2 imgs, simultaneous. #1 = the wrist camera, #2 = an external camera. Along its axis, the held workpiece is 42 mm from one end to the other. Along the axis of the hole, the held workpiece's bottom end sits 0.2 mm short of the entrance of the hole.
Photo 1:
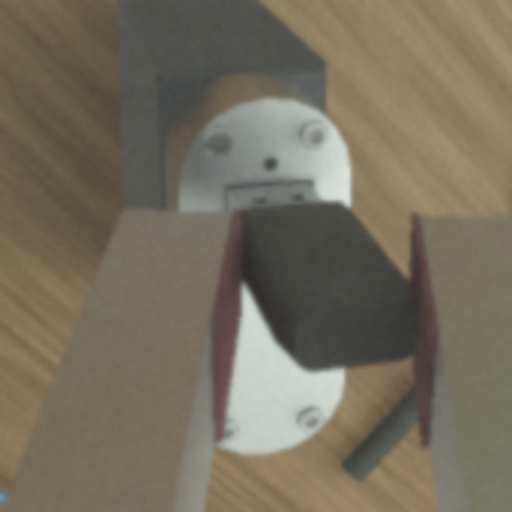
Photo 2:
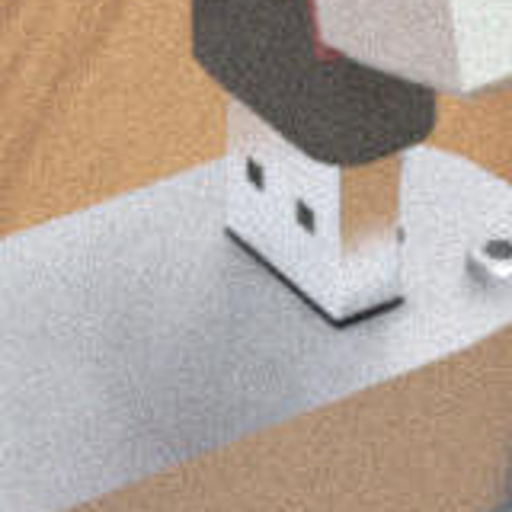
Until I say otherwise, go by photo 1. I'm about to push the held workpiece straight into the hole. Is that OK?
Yes. It's lined up and straight, so slide it straight in.
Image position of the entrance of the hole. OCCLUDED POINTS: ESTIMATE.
(270, 199)
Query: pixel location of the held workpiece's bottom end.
(268, 199)
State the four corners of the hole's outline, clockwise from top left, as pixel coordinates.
(225, 185), (314, 178), (313, 212), (226, 220)
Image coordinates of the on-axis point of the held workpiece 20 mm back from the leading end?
(306, 256)
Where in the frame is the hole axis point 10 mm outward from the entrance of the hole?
(287, 226)
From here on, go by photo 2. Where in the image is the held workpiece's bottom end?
(311, 262)
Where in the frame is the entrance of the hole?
(313, 266)
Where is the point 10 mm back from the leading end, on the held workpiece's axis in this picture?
(312, 122)
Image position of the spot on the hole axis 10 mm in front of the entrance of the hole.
(314, 127)
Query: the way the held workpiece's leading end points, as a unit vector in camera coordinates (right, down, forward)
[-0.01, 0.79, 0.62]
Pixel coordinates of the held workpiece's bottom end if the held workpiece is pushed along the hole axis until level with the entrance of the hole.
(311, 264)
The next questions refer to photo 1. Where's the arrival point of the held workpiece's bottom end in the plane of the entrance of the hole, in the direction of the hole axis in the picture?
(268, 199)
